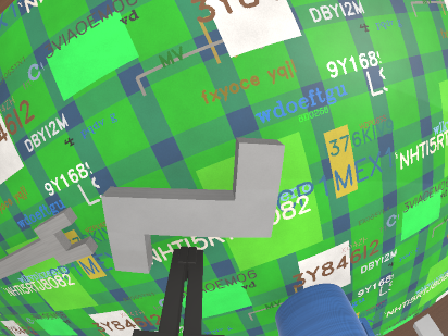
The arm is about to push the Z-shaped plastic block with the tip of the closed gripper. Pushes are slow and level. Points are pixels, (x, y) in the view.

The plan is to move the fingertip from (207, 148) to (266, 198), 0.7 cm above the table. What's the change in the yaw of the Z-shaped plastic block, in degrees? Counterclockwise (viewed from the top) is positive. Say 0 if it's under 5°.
-25
